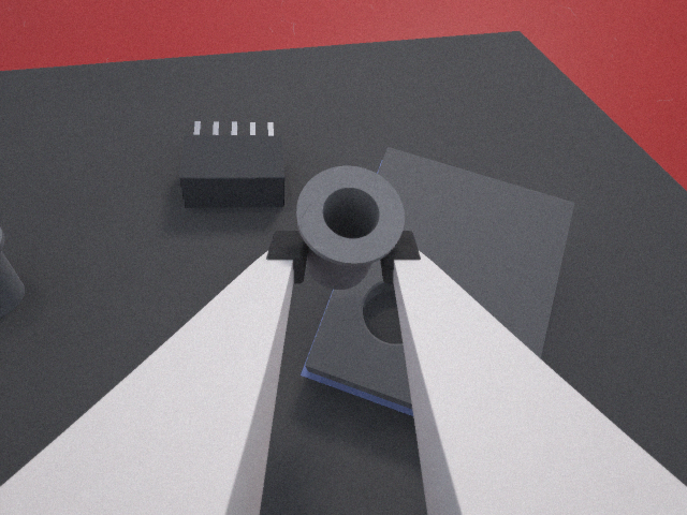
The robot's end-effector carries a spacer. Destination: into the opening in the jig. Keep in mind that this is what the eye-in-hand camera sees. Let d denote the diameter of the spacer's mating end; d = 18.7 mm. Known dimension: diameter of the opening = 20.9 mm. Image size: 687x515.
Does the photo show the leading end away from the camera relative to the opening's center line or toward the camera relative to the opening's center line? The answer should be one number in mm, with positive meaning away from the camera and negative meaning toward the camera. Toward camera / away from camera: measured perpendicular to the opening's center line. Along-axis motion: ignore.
6
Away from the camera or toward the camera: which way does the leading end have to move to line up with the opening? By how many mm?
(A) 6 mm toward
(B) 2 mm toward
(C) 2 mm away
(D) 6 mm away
A
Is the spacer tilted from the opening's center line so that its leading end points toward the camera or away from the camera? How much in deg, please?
2.5° toward
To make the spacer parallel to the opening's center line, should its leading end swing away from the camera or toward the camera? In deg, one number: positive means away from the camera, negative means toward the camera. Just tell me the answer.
2.5
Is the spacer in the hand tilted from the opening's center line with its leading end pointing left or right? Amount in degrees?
6.9° left
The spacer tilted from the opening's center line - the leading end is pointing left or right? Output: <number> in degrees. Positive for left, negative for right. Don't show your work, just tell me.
6.9
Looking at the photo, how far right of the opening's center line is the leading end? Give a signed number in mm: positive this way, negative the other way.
-19
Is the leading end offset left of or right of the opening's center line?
Left
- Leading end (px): (337, 258)
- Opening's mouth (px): (395, 311)
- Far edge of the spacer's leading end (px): (342, 229)
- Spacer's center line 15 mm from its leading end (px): (344, 236)
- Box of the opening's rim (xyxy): [362, 280, 427, 343]
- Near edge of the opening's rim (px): (391, 343)
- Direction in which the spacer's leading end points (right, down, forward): [-0.12, 0.38, 0.92]
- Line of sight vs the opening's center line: 15.6°
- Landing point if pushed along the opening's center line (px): (339, 285)
